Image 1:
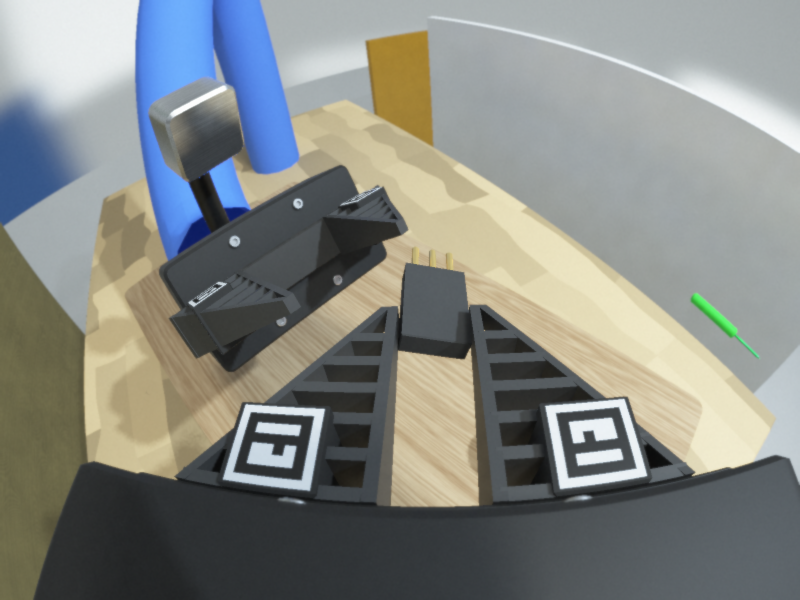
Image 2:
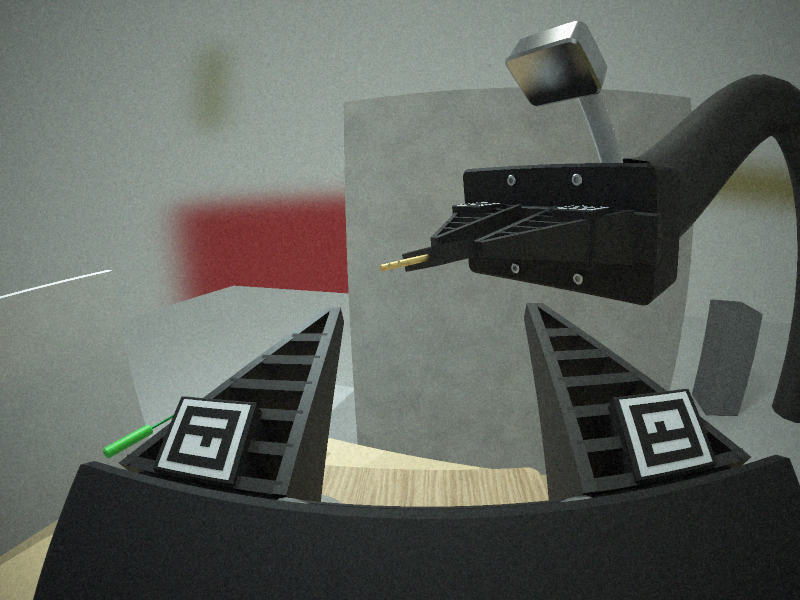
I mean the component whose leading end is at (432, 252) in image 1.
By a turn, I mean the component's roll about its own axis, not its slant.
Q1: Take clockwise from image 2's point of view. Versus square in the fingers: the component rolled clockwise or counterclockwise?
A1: Counterclockwise
